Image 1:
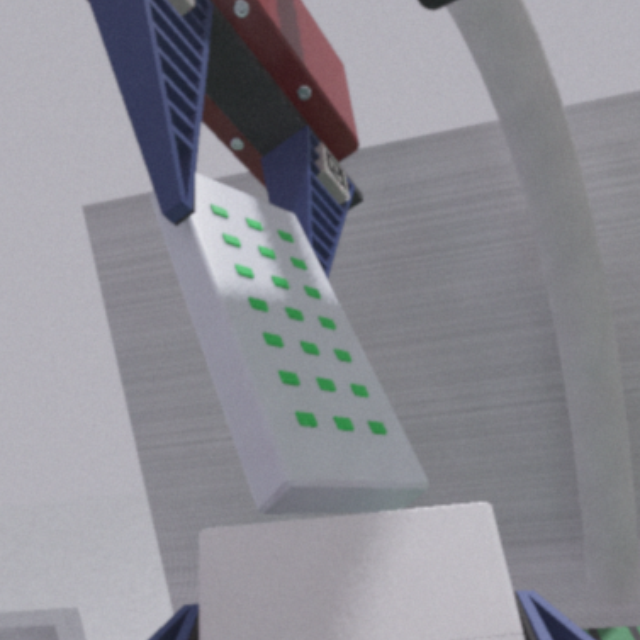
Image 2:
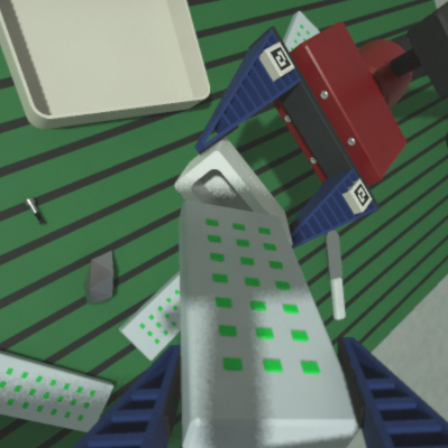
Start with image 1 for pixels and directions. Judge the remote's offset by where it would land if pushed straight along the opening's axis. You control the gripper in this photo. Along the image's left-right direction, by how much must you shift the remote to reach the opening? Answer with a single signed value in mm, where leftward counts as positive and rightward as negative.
+2.5 mm
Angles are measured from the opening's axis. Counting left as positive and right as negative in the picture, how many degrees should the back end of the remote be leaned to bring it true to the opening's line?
-15°
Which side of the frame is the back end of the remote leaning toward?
Left
